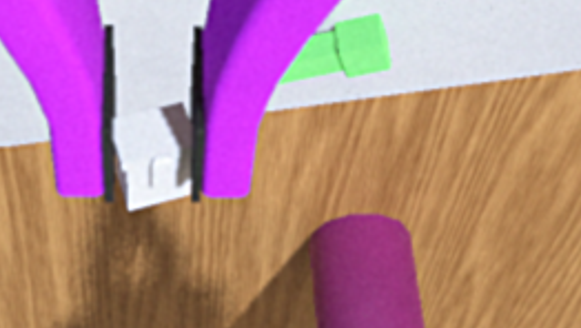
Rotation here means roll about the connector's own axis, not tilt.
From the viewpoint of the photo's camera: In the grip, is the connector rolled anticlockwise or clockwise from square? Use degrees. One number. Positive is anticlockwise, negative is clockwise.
17
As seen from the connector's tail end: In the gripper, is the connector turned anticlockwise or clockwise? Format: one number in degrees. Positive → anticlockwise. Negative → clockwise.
17
